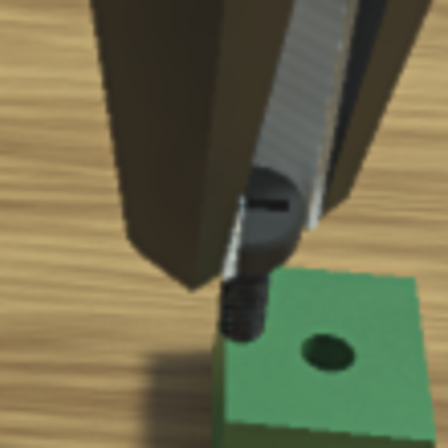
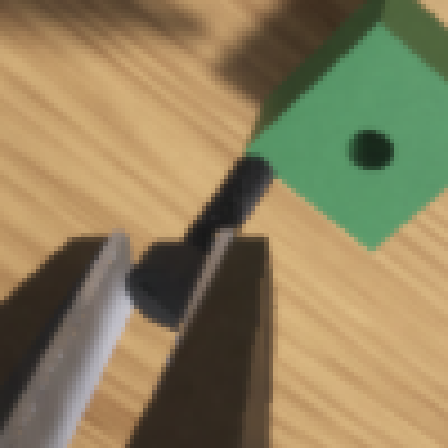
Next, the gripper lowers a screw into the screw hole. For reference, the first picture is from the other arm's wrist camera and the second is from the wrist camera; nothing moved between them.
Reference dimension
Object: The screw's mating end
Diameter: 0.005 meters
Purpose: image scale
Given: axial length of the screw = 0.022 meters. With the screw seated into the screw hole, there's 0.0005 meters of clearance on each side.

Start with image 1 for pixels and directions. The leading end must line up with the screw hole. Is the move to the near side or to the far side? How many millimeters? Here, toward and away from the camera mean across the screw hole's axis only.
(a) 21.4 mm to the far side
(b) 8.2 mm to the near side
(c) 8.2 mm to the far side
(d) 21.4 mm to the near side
c

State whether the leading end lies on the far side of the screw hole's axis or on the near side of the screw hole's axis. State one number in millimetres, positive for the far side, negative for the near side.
-8.2

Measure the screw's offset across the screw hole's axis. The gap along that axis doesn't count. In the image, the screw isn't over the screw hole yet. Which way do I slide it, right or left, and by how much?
Right, 9.5 mm

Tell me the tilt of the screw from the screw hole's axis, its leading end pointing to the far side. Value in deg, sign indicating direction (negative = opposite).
18

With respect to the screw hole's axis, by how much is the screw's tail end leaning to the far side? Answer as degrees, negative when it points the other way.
-18

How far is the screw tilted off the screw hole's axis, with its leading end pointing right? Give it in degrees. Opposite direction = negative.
2
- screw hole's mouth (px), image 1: (327, 352)
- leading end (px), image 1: (240, 324)
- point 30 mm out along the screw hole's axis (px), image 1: (378, 133)
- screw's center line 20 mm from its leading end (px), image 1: (250, 217)
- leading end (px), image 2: (256, 168)
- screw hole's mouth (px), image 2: (370, 150)
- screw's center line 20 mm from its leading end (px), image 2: (174, 287)
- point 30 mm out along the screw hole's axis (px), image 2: (336, 297)
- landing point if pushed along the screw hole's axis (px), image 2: (271, 129)
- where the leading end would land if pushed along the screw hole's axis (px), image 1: (230, 386)
